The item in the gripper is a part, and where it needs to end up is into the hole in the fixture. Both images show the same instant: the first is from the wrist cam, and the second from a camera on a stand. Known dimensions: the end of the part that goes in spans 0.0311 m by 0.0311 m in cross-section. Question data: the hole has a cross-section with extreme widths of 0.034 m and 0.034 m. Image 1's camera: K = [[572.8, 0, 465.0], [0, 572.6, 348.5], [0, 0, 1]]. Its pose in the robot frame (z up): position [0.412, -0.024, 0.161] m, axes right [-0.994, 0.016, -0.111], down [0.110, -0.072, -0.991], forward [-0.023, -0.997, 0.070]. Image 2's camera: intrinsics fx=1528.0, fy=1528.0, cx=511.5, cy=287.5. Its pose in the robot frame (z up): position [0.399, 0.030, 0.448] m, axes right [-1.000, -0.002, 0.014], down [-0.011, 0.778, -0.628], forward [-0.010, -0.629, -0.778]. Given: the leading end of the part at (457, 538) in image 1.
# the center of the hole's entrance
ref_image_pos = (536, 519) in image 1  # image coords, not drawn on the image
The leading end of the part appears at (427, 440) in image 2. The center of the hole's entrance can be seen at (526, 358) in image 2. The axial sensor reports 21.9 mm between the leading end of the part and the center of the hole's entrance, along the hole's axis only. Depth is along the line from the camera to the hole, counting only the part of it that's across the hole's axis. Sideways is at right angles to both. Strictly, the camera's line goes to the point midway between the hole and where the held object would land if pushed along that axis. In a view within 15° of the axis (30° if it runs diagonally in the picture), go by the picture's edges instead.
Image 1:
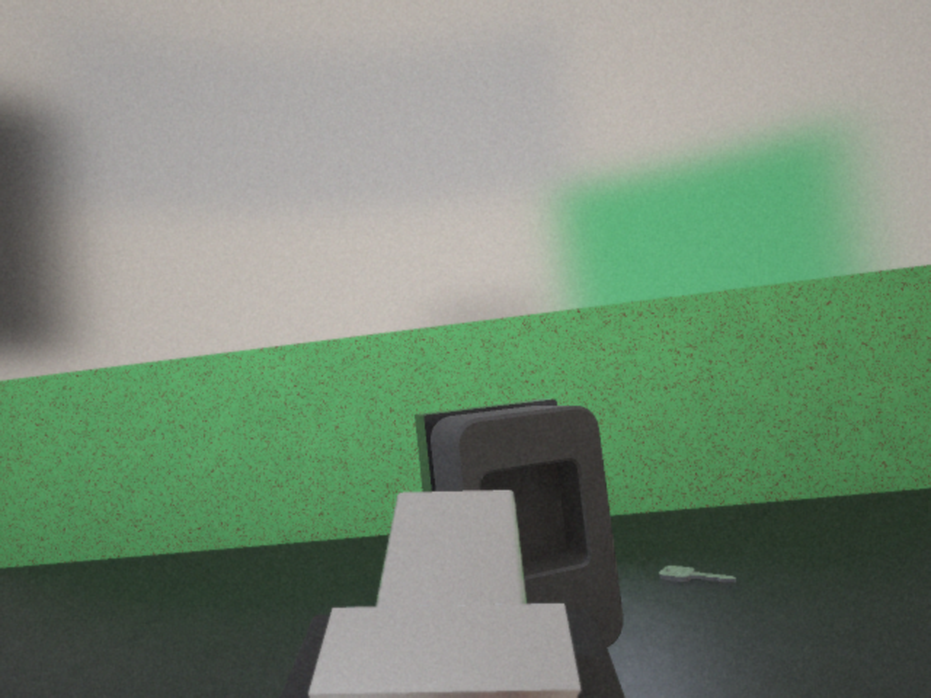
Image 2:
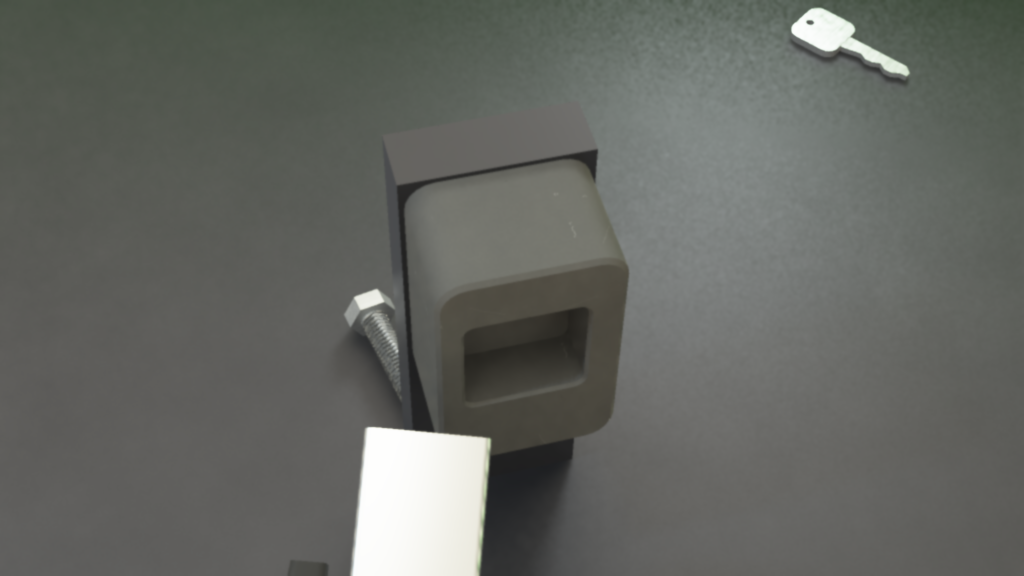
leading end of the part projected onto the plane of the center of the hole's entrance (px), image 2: (409, 372)
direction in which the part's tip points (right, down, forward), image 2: [0.08, -0.97, 0.23]
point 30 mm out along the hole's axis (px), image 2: (556, 450)
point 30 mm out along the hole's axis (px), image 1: (579, 540)
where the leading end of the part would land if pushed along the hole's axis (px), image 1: (439, 523)
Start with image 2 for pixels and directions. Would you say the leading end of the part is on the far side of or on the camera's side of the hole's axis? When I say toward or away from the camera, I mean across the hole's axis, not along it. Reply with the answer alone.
camera's side
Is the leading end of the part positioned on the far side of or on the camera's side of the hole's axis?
camera's side
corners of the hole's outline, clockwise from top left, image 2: (464, 332), (590, 307), (584, 382), (465, 407)
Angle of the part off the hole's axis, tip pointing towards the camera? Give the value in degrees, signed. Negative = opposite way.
+24.2
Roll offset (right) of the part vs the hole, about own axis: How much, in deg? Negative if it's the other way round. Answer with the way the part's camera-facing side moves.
+0.9
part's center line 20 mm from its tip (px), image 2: (420, 519)
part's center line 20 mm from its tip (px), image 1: (455, 595)
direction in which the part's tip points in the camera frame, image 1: [0.01, -0.38, 0.93]
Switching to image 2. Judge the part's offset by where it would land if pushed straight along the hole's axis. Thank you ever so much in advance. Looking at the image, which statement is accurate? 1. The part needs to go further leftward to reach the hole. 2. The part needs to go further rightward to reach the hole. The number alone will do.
2
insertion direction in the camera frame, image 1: [-0.27, 0.10, 0.96]
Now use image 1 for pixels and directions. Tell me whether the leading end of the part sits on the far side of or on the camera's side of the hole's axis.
camera's side
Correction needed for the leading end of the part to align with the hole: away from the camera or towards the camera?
away
